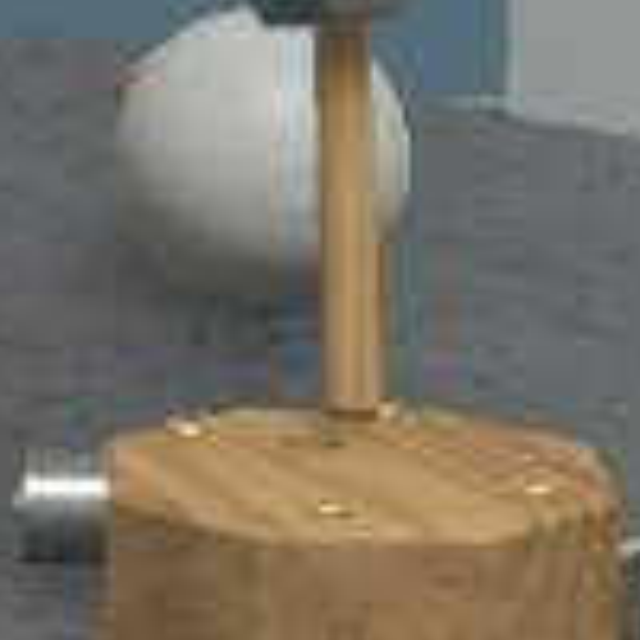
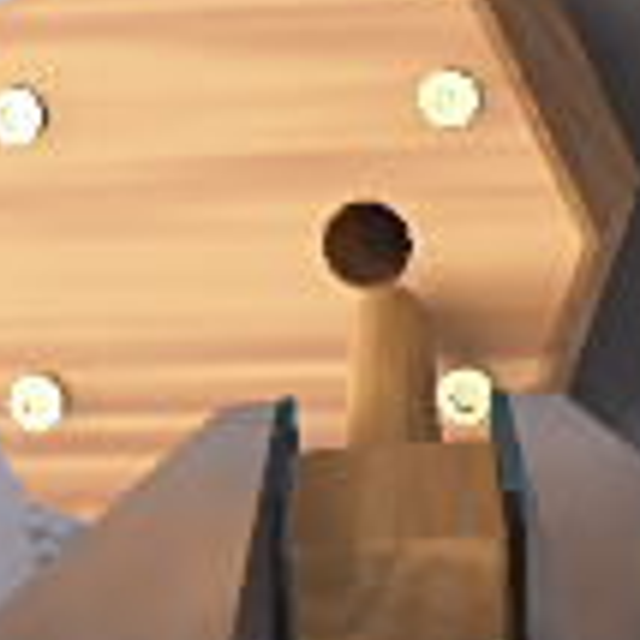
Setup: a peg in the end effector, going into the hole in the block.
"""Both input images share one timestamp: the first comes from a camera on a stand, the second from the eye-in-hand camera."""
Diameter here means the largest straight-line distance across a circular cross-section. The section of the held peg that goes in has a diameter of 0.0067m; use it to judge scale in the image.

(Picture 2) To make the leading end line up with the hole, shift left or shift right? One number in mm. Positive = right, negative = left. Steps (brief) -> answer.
Leading end at (390, 322), hole at (366, 245)
Gap along the axis ≈ 2.2 mm
Pushed straight in, it lands at (395, 317)
Its miss has a component of 28.6 px right
Scale that way ≈ 11.9 px/mm
Offset = 28.6 / 11.9 = 2.4 mm
Answer: -2.4
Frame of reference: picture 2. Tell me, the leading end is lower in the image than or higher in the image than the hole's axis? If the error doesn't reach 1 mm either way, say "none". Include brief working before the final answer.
Leading end at (390, 322), hole at (366, 245)
Gap along the axis ≈ 2.2 mm
Pushed straight in, it lands at (395, 317)
Its miss has a component of 71.4 px down in the image
Scale that way ≈ 11.94 px/mm
Offset = 71.4 / 11.94 = 6.0 mm
Answer: Lower
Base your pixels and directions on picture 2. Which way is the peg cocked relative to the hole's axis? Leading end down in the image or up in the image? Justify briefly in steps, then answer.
Leading end at (390, 322)
50 mm back along its center line: (396, 516)
If it were straight, that would be at (237, 478)
The difference has a component of 33.3 px down in the image
At about 15.32 px/mm, that's 33.3 / 15.32 = 2.2 mm
Its rear end leans asin(2.2 / 50) = 3° that way, so its leading end points up in the image
Answer: Up
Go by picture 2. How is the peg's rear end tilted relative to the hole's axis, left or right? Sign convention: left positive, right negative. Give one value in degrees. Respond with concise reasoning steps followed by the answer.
Leading end at (390, 322)
50 mm back along its center line: (396, 516)
If it were straight, that would be at (237, 478)
The difference has a component of 155.8 px right
At about 15.39 px/mm, that's 155.8 / 15.39 = 10.1 mm
Its rear end leans asin(10.1 / 50) = 12° that way, so its leading end points left
Answer: -12
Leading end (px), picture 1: (352, 415)
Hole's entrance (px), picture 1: (311, 443)
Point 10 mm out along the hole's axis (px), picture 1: (312, 353)
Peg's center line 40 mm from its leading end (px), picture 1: (342, 59)
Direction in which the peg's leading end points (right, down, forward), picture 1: [0.01, 0.97, -0.22]
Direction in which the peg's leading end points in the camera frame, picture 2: [0.01, -0.18, 0.98]
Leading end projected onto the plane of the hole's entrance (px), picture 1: (352, 434)
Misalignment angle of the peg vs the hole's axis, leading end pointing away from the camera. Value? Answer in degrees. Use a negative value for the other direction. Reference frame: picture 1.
-12
